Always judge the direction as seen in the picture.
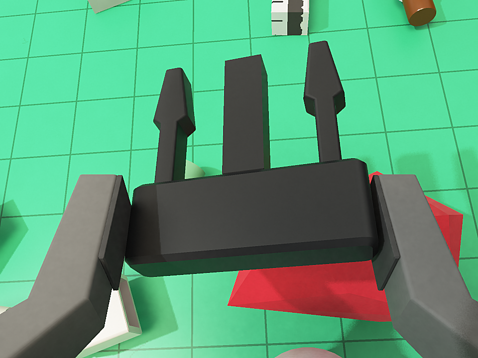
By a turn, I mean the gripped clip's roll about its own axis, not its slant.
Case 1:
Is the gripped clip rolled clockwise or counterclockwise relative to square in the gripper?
counterclockwise
